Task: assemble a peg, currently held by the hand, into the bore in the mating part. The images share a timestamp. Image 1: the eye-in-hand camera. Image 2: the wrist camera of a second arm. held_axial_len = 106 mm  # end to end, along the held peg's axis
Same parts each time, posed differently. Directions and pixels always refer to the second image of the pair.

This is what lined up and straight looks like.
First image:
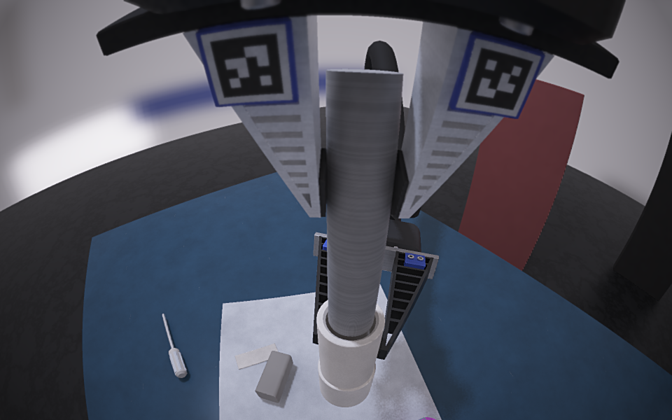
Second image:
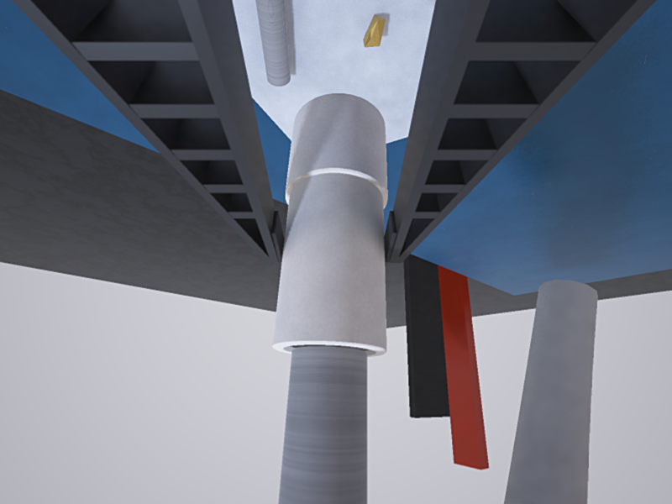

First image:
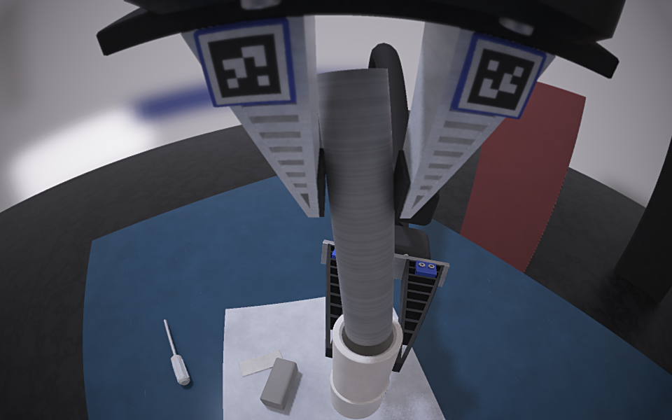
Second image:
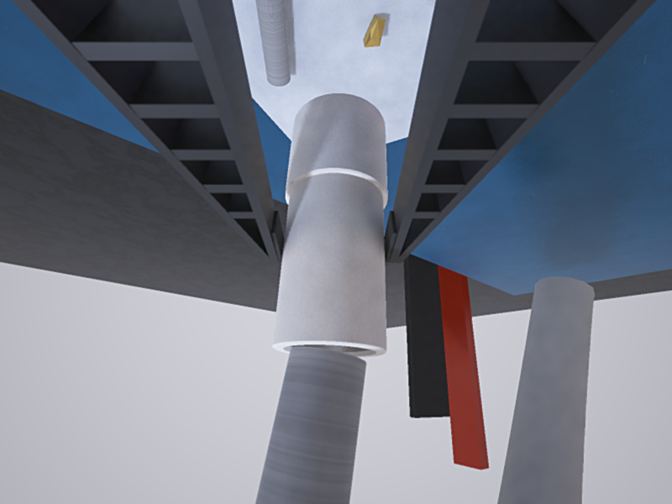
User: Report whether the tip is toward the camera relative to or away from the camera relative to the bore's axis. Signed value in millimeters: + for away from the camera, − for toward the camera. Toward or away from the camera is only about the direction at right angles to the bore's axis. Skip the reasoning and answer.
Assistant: -1.9
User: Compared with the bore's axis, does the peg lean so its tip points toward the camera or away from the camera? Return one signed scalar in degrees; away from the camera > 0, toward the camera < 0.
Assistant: +3
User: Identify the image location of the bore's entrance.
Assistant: (329, 351)

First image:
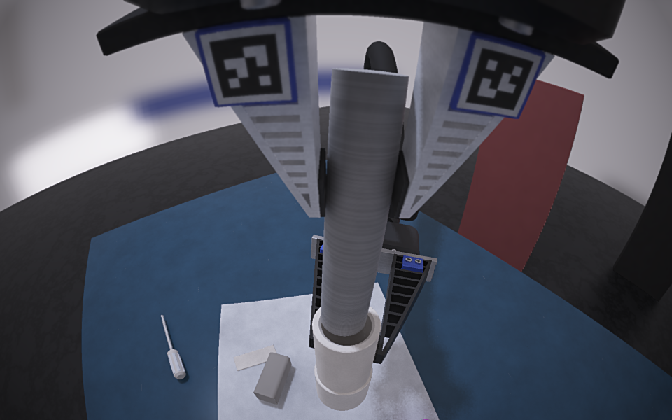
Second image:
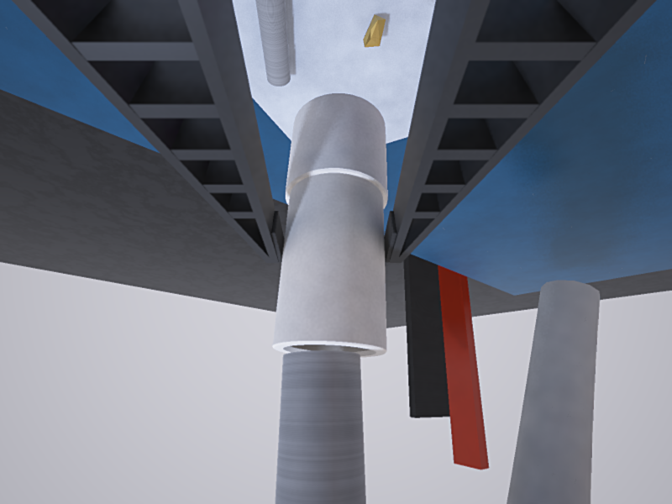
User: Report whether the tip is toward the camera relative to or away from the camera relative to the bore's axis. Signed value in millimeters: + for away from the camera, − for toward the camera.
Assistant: -1.8
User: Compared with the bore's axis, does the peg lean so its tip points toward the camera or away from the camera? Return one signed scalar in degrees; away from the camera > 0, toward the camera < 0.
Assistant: +1
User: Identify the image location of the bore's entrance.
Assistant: (329, 351)
